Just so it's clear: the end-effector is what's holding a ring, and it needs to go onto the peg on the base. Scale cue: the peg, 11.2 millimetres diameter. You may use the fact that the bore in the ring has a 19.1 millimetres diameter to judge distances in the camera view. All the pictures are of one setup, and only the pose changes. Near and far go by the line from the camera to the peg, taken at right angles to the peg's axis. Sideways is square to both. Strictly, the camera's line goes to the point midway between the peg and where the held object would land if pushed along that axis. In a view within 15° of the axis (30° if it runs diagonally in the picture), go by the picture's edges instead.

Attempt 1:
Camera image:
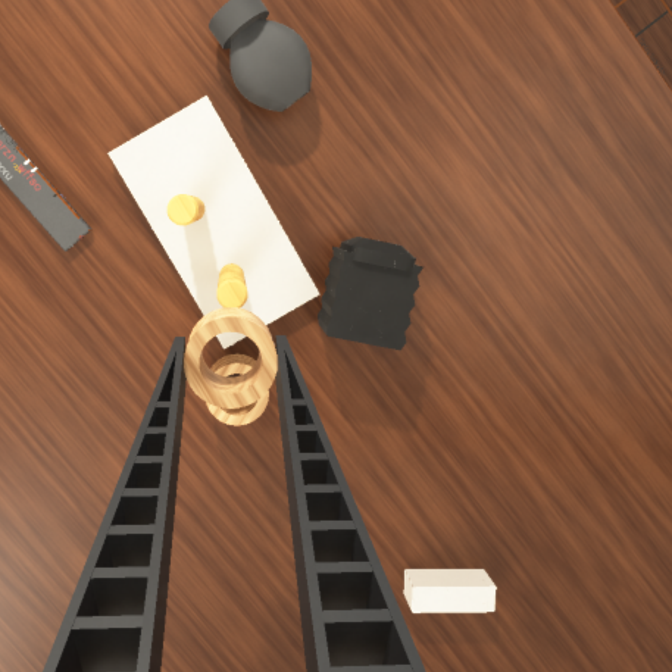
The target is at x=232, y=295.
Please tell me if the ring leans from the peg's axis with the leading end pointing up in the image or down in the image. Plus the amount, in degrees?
0°
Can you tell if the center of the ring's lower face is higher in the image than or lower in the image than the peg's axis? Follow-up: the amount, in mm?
Lower, 16 mm
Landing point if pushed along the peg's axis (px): x=230, y=338
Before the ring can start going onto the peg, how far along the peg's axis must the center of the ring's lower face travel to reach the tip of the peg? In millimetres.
Unclear from nearly end-on: roughly 9 to 30 mm. A look from the side would help.

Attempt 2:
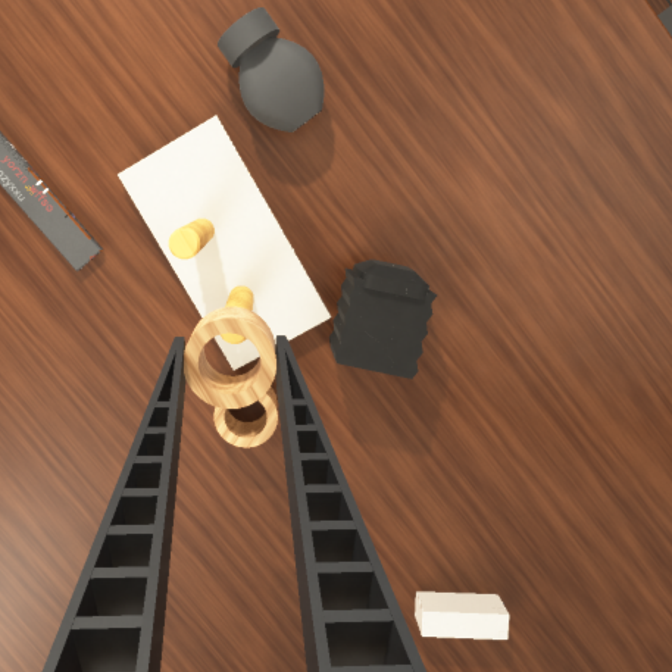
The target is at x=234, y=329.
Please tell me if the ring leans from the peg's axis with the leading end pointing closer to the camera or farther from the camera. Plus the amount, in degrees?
0°
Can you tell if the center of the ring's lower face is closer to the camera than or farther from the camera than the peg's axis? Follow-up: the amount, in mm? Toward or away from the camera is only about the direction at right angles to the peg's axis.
Farther, 3 mm
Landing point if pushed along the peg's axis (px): x=234, y=338
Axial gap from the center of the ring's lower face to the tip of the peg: 12 mm

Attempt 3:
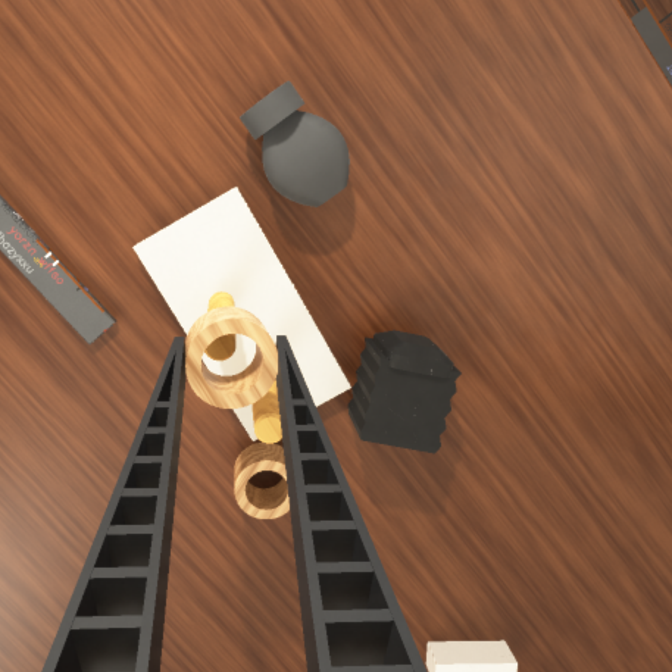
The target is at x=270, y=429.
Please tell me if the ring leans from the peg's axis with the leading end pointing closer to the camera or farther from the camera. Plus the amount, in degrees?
Farther, 1°
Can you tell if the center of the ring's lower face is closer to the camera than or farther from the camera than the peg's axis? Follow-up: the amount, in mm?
Closer, 31 mm
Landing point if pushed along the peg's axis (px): x=227, y=346
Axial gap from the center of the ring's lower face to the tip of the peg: 2 mm

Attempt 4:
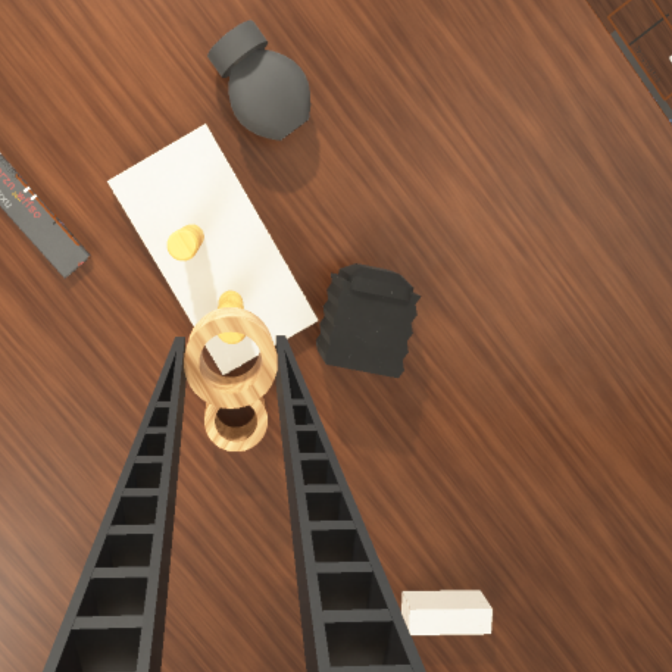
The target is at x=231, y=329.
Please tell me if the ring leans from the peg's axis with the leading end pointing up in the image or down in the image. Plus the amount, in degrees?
0°
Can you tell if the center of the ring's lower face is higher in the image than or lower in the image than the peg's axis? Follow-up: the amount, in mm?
Lower, 3 mm
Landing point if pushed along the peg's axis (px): x=230, y=338
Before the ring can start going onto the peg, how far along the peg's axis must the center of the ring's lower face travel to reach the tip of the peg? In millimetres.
Unclear from nearly end-on: roughly 9 to 30 mm. A look from the side would help.

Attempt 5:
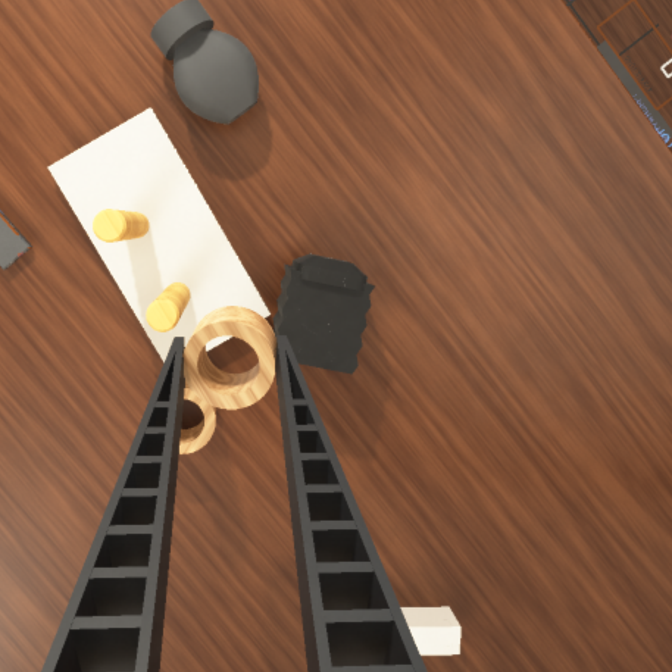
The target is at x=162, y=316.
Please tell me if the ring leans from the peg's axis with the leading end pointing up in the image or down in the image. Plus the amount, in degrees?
Up, 8°
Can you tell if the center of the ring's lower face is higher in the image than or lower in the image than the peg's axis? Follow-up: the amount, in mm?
Lower, 10 mm
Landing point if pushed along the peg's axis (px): x=234, y=344
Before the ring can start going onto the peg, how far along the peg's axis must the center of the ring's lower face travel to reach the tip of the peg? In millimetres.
Unclear from nearly end-on: roughly 0 to 17 mm. A look from the side would help.

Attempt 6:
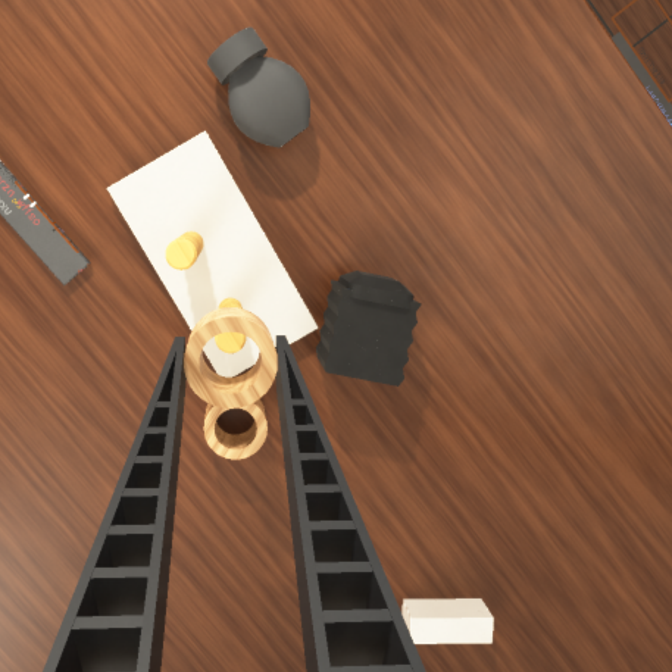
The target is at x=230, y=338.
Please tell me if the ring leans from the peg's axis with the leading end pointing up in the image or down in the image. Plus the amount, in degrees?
0°
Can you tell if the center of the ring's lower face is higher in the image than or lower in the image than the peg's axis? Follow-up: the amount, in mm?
0 mm
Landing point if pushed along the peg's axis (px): x=230, y=338
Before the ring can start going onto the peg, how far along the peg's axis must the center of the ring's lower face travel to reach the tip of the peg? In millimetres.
Unclear from nearly end-on: roughly 8 to 29 mm. A look from the side would help.

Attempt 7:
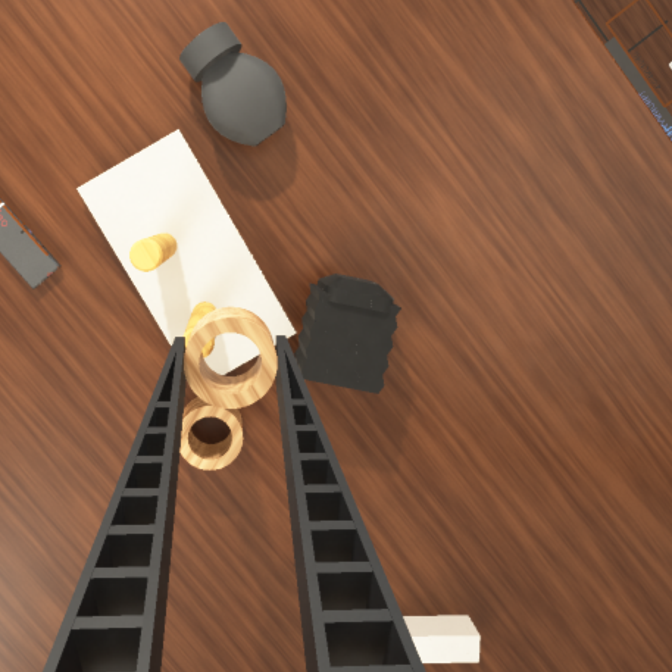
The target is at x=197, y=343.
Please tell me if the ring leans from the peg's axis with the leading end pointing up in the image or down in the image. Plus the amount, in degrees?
Up, 2°
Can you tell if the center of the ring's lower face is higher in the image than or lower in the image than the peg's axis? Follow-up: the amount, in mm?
0 mm
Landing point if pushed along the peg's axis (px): x=231, y=344
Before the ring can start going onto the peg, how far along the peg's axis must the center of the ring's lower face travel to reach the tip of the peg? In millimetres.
Unclear from nearly end-on: roughly 0 to 20 mm. A look from the side would help.

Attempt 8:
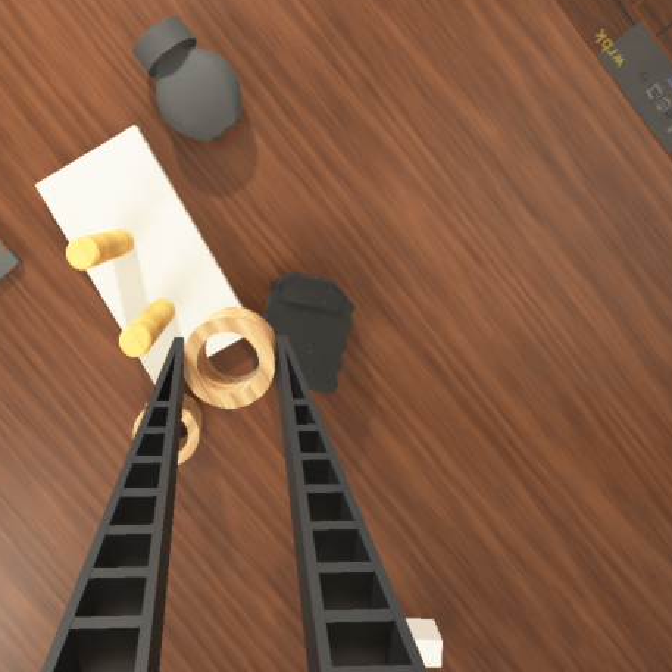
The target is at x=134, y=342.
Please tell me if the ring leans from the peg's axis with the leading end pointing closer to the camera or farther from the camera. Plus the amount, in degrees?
Closer, 3°
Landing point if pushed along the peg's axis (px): x=235, y=345
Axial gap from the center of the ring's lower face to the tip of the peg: 4 mm
